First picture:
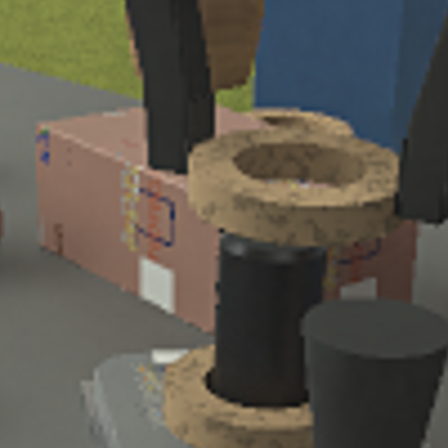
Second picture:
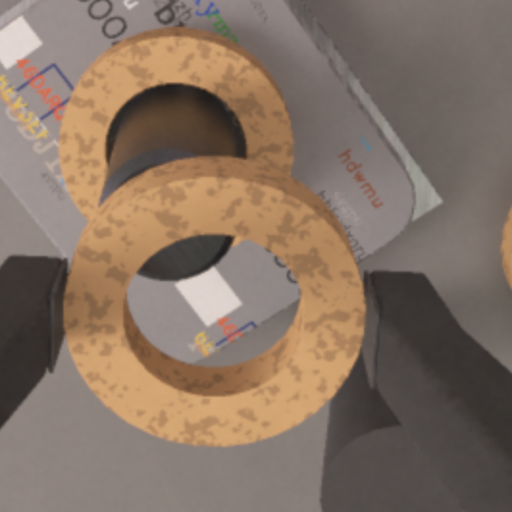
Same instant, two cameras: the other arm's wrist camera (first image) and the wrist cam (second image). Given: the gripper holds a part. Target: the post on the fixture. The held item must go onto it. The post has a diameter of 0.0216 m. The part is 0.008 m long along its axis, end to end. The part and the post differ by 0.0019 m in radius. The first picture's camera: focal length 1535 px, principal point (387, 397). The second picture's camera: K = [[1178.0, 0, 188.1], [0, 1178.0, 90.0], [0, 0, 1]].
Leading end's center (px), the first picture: (298, 204)
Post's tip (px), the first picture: (274, 234)
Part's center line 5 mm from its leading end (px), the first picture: (299, 179)
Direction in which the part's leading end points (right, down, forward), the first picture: [-0.09, 0.88, 0.47]
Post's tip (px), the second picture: (167, 220)
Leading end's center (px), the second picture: (213, 290)
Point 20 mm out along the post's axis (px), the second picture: (161, 277)
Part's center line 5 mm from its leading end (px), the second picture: (213, 307)
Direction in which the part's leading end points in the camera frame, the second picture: [0.02, -0.31, 0.95]
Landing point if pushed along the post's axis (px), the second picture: (214, 262)
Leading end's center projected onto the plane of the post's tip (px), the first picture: (294, 251)

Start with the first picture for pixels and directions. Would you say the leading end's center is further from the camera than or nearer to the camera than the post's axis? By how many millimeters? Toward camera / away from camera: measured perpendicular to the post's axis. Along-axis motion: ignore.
Nearer, 9 mm

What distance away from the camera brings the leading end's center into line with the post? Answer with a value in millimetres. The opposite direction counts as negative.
9

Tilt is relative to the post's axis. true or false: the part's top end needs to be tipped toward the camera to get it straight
false
